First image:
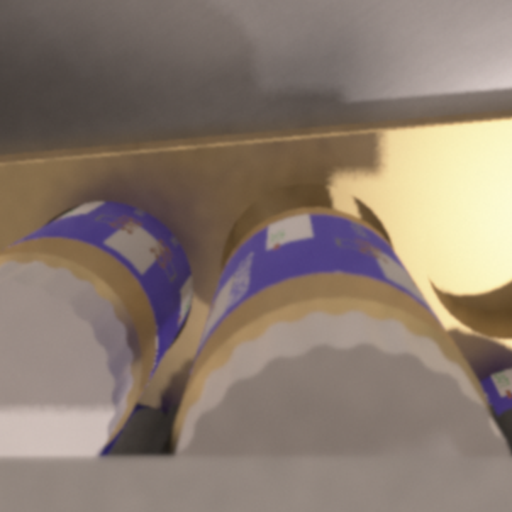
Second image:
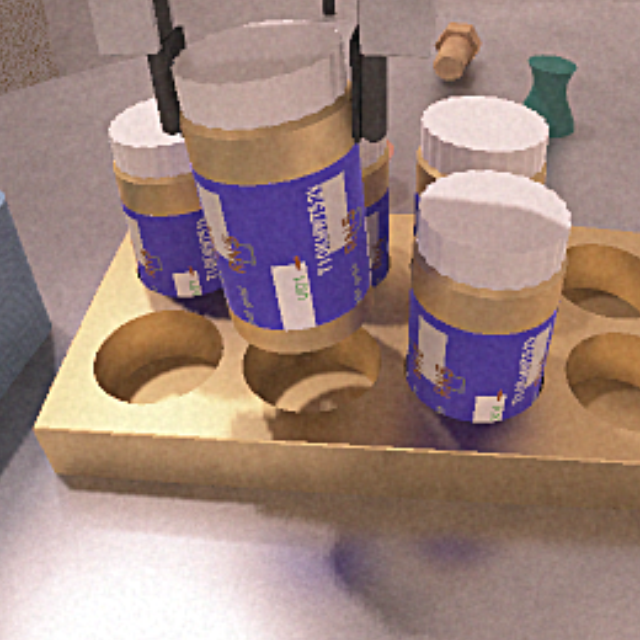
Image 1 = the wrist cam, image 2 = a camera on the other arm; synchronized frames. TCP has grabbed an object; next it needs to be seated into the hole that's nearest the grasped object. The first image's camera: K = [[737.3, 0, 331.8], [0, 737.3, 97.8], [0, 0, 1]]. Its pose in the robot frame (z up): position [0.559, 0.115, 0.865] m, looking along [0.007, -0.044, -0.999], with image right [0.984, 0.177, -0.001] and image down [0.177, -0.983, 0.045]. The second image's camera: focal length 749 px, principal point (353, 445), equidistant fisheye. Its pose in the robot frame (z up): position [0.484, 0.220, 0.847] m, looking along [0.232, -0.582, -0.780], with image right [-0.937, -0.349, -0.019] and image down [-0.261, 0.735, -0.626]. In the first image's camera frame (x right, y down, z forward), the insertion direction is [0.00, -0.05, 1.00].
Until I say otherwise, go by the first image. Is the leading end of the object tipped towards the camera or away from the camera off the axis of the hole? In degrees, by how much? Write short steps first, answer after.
If it were straight, the object would be seen about 18° from end-on
It's seen about 17° from end-on
Its rear end leans 18 - 17 = 1° towards the camera, so its leading end points away from the camera
=> Away, 1 degree

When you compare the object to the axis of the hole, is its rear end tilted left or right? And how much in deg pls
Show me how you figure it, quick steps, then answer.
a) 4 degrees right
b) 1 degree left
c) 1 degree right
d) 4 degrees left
Leading end at (313, 300)
50 mm back along its center line: (325, 391)
If it were straight, that would be at (305, 396)
The difference has a component of 20.2 px right
At about 6.05 px/mm, that's 20.2 / 6.05 = 3.3 mm
Its rear end leans asin(3.3 / 50) = 4° that way, so its leading end points left
=> a

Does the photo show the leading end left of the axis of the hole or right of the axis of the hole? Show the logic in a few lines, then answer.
Leading end at (313, 300), hole at (308, 271)
Gap along the axis ≈ 22.1 mm
Pushed straight in, it lands at (315, 273)
Its miss has a component of 6.6 px right
Scale that way ≈ 3.8 px/mm
Offset = 6.6 / 3.8 = 1.7 mm
=> Right

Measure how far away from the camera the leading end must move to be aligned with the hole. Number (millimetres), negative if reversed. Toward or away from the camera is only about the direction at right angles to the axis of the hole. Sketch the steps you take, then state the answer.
The first image: leading end at (313, 300), hole at (308, 271)
The second image: leading end at (302, 307), hole at (311, 360)
Let g be the gap along the axis, d the offset away from the first image's camera, and s the offset to the right in the first image
s ≈ 1.7 mm
In the first image it looks 6.5 mm out along the axis: 0.27 g + 0.96 d - 0.02 s = 6.5
In the second image it looks 16.5 mm out along the axis: 0.71 g + 0.65 d + 0.26 s = 16.5
Solving: g = 22.1 mm, d = 0.6 mm
=> -0.6
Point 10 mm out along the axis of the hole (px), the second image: (309, 338)
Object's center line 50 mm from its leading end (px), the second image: (277, 170)
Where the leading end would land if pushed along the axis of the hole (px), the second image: (307, 358)
